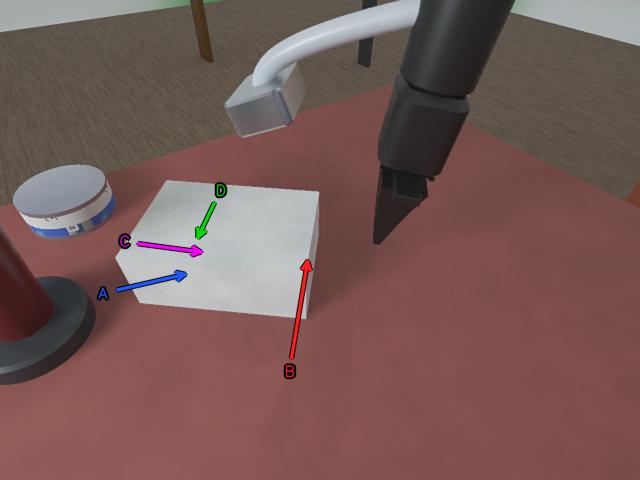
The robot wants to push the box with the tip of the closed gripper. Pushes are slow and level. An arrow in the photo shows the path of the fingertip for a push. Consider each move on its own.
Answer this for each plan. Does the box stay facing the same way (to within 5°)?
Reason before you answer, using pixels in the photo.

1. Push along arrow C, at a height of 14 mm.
Center of mass: (232, 245)
Path: (138, 243) to (200, 252)
Looking along the push, its line passes 1 mm left of the center of mass.
That leaves almost no lever to turn it.
Answer: Yes.

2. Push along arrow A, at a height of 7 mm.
Center of mass: (232, 245)
Path: (117, 289) to (184, 274)
Looking along the push, its line passes 1 mm right of the center of mass.
That leaves almost no lever to turn it.
Answer: Yes.
